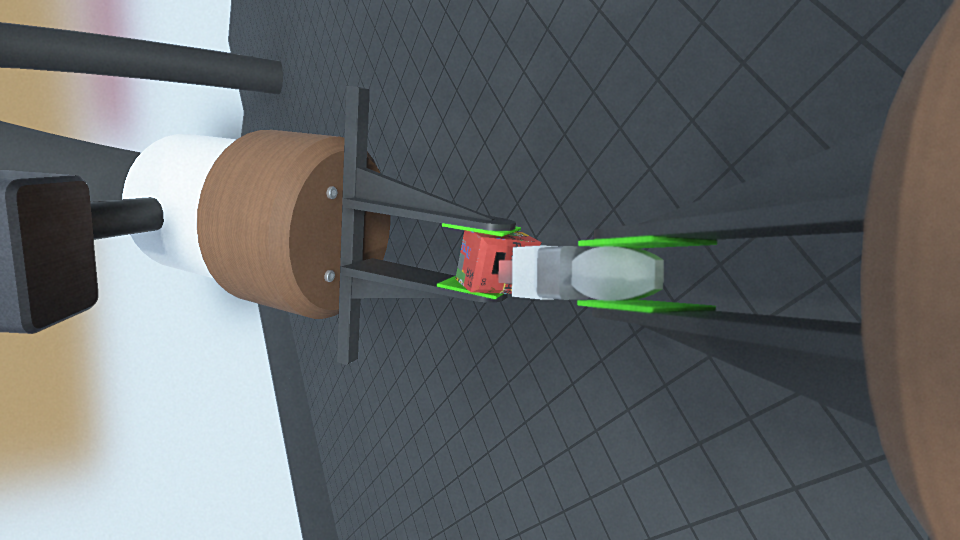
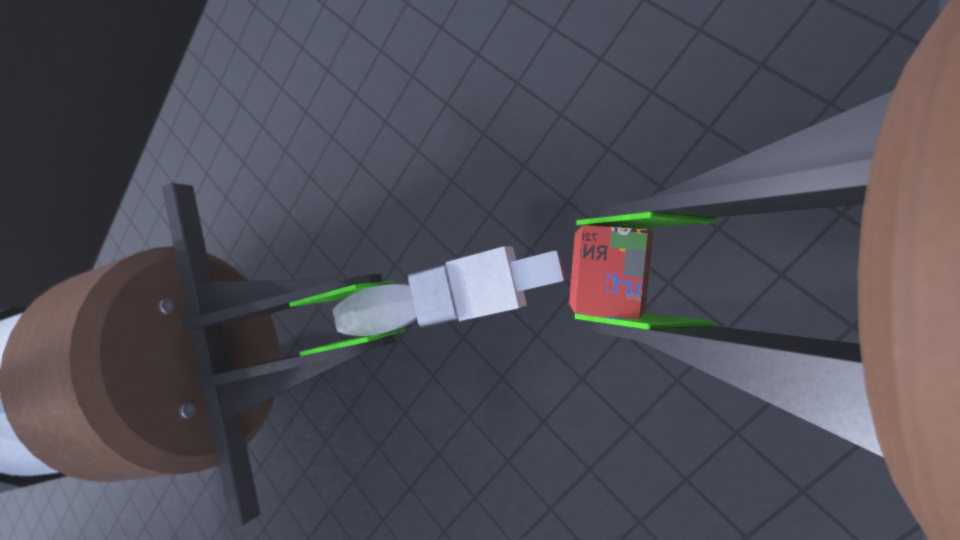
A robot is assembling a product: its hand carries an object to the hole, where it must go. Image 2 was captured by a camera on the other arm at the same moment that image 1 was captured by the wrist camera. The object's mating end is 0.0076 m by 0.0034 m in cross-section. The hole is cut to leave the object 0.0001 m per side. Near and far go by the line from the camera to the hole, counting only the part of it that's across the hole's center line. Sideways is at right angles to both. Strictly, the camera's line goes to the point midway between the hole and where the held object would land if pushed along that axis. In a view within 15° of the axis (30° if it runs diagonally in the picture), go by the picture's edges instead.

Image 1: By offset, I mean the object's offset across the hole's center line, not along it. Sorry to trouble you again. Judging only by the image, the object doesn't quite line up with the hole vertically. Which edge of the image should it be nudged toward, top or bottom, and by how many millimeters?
Top, 1.6 mm

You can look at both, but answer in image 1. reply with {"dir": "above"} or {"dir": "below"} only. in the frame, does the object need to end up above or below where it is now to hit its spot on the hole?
{"dir": "above"}

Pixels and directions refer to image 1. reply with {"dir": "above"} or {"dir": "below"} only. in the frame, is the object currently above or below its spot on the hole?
{"dir": "below"}

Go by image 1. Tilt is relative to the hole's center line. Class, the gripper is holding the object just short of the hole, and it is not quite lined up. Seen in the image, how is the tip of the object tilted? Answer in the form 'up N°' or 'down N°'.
down 17°
